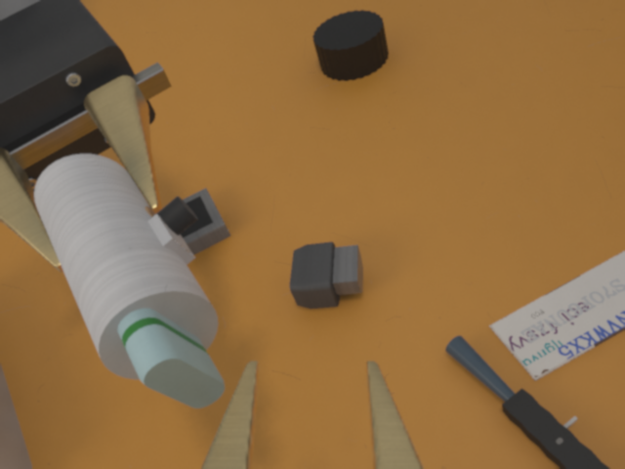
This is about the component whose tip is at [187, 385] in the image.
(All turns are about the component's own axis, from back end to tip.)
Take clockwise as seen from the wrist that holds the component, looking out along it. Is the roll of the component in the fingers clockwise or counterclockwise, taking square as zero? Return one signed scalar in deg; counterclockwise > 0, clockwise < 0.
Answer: -12
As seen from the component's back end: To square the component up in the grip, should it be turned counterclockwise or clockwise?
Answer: Counterclockwise
